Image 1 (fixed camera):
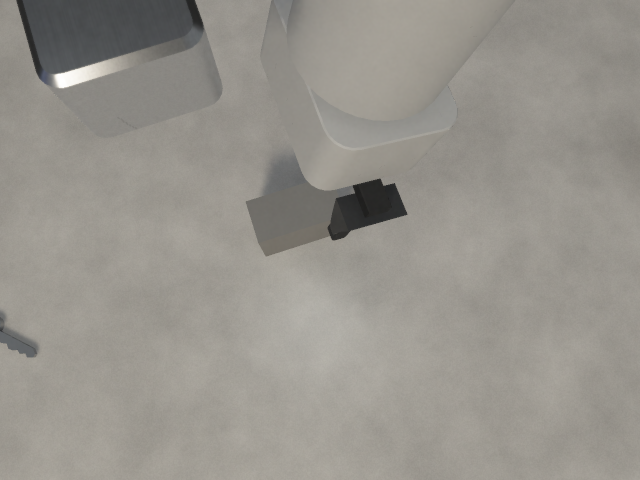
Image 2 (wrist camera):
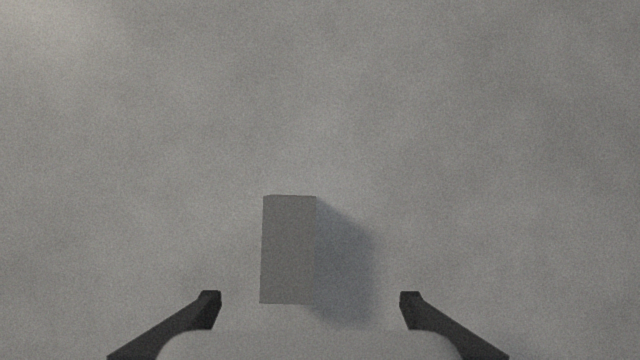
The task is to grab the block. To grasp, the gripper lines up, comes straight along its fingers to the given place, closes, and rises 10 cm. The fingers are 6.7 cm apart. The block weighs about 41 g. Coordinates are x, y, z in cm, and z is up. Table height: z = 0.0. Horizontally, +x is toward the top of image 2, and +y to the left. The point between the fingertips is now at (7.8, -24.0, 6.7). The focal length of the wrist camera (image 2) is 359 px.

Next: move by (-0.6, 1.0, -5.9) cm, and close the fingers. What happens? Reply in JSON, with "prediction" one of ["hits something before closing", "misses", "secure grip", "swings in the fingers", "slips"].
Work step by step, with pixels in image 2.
Open fingertips: (230, 275) and (354, 275)
Their height above the table: 0.7 cm
Way in: clear.
The fingers overlap it by 3.1 cm from their tips.
Width at the pads: 2.3 cm
Once gripped, the pads press on it head-on.
Weight: about 41 g
Center of mass: (290, 243)
The pads can hold that.
Answer: {"prediction": "secure grip"}

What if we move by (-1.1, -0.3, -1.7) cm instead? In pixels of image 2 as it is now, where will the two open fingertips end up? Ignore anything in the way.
(239, 312) and (397, 312)

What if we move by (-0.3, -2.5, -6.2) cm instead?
(296, 268) and (417, 268)

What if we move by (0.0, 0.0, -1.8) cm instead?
(232, 285) and (389, 286)

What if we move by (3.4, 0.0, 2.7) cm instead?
(199, 212) and (420, 214)

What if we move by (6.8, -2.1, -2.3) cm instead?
(282, 129) and (431, 131)

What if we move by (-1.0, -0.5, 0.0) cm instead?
(233, 325) and (411, 325)
